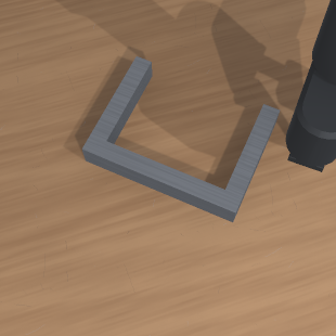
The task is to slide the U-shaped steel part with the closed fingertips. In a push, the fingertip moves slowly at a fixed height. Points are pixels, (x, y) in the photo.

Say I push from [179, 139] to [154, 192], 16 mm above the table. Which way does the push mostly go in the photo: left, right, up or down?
down

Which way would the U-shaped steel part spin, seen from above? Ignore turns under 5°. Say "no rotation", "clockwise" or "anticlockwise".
no rotation
